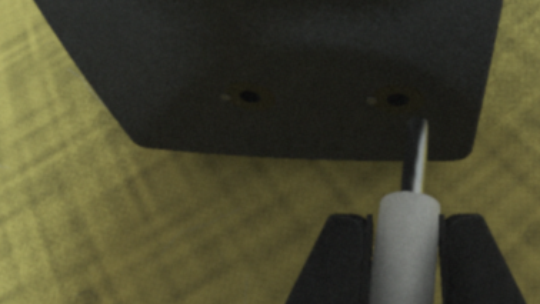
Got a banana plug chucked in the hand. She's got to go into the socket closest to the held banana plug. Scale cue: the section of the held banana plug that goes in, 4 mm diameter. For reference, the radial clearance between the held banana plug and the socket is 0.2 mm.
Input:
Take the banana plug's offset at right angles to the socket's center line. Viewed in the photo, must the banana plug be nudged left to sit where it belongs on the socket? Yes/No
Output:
Yes
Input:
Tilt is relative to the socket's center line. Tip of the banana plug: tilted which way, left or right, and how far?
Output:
5° to the right
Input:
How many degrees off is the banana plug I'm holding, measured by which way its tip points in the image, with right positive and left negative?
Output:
5°
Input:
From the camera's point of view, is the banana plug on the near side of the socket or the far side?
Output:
The far side.
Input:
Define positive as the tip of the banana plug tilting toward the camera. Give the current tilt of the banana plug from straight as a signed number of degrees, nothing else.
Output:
-7
